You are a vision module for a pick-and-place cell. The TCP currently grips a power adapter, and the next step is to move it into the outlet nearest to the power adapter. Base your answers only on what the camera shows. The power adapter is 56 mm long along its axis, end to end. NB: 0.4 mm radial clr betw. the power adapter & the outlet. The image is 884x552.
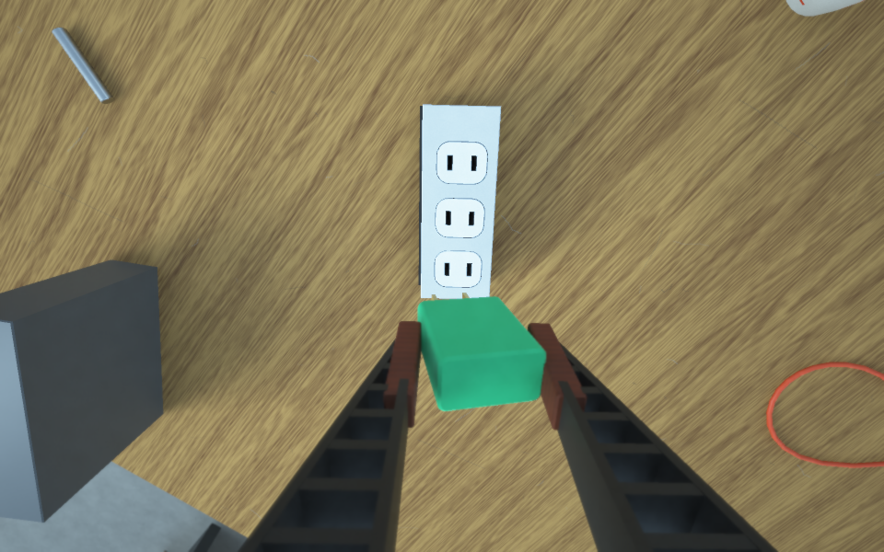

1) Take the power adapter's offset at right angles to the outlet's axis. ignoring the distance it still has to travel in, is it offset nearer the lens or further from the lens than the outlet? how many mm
nearer the lens, 6.1 mm
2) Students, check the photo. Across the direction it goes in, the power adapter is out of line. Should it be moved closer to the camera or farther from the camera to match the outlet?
Farther
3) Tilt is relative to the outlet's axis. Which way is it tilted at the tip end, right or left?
left
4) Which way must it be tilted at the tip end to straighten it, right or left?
right
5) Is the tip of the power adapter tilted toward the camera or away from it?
toward
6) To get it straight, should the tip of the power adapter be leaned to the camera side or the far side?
Lean it 5° to the far side.
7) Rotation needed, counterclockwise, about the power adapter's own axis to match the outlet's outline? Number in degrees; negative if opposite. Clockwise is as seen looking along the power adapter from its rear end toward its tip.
-1
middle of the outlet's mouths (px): [458, 269]
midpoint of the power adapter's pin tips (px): [448, 300]
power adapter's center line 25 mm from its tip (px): [464, 328]
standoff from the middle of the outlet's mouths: 66.0 mm
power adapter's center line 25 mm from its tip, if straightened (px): [449, 325]
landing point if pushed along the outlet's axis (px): [446, 259]
